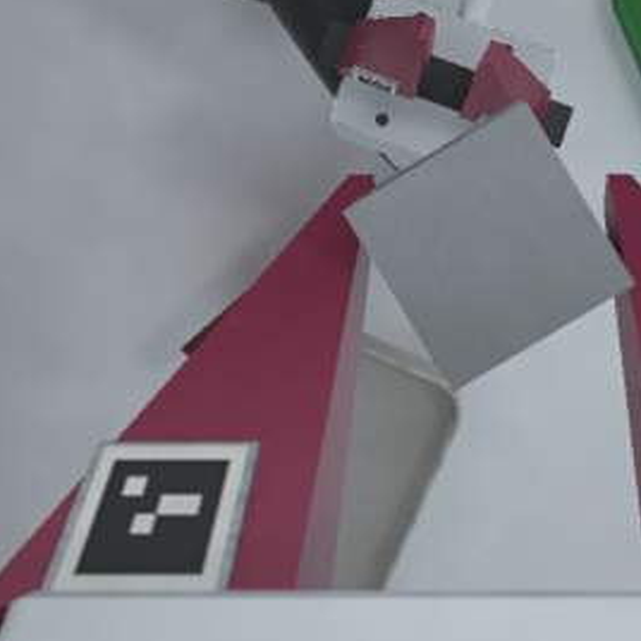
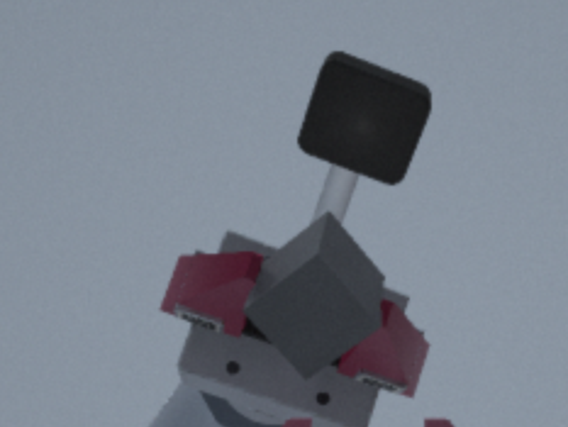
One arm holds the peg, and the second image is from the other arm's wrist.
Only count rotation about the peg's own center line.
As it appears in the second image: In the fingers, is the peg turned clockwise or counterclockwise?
clockwise
